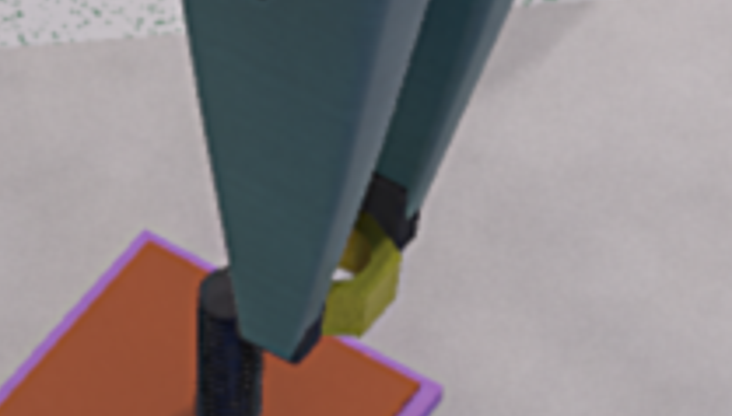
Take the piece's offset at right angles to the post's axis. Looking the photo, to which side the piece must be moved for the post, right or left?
Left

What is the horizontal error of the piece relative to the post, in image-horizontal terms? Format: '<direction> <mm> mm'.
right 16.0 mm

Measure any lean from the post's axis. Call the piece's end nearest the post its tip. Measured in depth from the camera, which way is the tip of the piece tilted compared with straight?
Toward the camera

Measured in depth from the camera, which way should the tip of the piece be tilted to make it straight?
Away from the camera

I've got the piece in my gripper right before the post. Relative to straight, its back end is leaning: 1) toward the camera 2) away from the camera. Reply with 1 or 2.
2

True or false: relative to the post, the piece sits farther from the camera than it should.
False

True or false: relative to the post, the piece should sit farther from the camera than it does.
True
